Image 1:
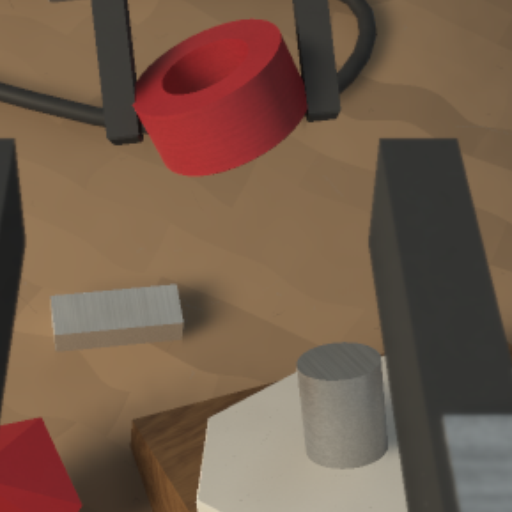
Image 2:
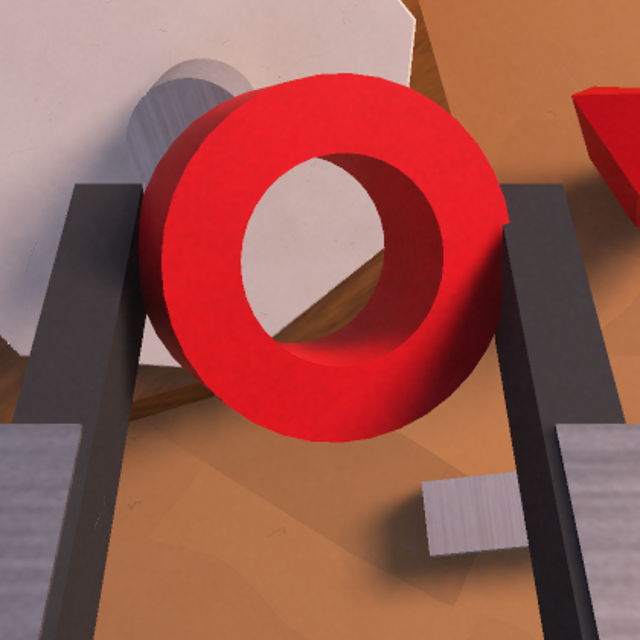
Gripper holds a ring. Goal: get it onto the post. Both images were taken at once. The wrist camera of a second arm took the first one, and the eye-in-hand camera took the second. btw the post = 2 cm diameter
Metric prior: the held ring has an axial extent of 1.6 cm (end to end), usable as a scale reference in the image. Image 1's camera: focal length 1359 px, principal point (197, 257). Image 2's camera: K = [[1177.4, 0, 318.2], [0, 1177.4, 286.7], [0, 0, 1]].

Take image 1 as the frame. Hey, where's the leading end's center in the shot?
(235, 126)
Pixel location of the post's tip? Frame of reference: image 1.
(338, 360)
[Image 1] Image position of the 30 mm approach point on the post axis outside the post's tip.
(327, 243)
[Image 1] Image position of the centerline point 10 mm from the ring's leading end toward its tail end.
(216, 89)
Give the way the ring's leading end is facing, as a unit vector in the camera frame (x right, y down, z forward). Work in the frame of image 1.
[0.42, 0.75, 0.52]
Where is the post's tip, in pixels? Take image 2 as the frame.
(190, 141)
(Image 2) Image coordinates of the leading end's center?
(296, 249)
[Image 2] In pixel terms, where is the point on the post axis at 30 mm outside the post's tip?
(166, 186)
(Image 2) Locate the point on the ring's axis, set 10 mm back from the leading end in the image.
(324, 256)
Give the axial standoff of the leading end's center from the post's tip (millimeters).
59.9
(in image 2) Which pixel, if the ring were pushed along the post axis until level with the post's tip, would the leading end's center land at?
(303, 141)
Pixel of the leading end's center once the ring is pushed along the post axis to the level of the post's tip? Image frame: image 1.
(263, 369)
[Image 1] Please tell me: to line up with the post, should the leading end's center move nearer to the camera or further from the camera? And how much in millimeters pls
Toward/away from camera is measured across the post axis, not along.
0.5 mm further
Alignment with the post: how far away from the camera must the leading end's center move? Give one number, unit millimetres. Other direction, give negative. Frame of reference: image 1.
0.5
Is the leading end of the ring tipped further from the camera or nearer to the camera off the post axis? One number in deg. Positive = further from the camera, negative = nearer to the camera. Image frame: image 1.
13
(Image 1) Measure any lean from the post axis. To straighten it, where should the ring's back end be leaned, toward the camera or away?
It should be leaned away from the camera.
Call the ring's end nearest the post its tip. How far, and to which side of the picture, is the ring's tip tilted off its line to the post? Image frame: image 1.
17° to the right
